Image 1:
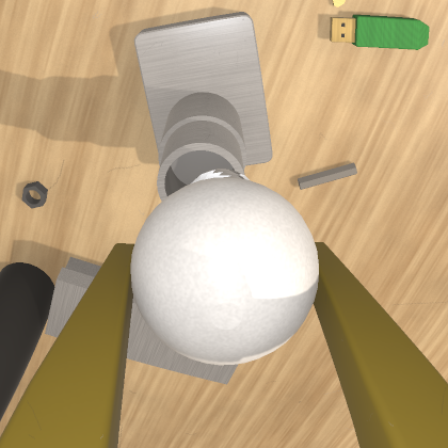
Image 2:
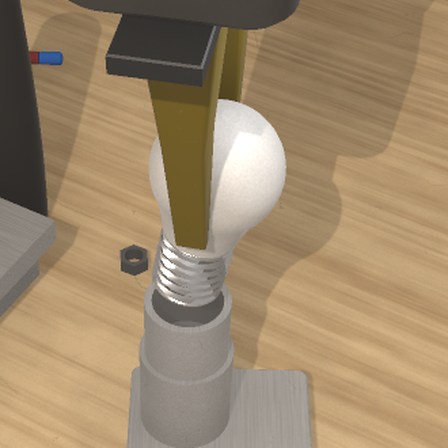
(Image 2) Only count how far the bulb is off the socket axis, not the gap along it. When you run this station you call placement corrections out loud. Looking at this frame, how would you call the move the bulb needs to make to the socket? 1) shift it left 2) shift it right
2
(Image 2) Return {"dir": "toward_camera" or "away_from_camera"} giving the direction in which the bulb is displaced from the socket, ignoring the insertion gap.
{"dir": "toward_camera"}
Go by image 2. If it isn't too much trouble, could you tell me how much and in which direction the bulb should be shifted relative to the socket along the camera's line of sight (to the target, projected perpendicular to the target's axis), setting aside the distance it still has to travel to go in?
7.1 mm away from the camera
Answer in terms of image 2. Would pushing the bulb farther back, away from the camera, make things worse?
No
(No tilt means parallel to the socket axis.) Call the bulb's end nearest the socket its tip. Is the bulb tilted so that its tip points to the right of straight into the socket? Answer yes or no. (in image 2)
no
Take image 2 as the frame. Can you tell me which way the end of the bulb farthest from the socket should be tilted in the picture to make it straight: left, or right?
Left
